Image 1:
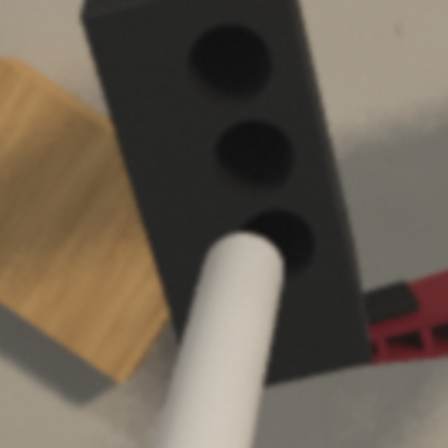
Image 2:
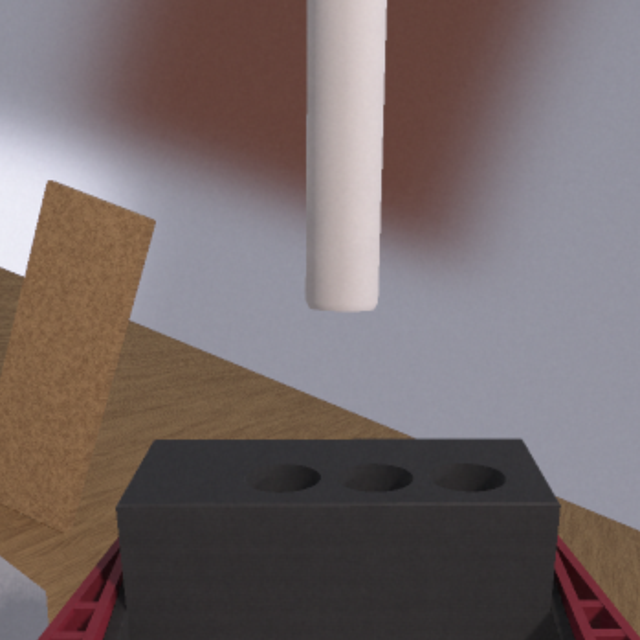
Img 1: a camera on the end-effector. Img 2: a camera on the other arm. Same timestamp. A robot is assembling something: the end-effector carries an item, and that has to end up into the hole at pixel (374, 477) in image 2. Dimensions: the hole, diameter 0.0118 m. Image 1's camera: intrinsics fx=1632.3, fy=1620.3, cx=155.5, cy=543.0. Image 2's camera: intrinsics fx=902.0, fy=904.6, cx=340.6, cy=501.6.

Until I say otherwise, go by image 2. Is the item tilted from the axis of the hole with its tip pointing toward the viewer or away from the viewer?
Toward

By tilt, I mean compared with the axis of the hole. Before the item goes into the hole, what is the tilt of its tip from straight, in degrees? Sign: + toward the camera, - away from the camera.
+5.9°

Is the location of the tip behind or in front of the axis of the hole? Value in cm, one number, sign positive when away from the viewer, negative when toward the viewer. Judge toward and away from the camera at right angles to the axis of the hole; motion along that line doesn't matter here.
0.26

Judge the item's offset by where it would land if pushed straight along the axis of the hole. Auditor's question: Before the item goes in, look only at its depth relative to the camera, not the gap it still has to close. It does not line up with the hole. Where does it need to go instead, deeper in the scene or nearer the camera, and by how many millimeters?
Nearer the camera, 2.6 mm
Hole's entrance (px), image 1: (253, 159)
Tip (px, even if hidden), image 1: (244, 267)
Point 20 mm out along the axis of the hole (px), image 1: (254, 214)
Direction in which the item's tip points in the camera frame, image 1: [0.14, -0.56, 0.81]
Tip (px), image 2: (341, 308)
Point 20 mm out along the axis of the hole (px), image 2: (376, 347)
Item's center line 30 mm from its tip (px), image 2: (345, 80)
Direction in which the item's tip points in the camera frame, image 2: [-0.02, 0.96, 0.29]
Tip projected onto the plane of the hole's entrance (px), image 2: (342, 471)
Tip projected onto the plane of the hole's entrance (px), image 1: (243, 195)
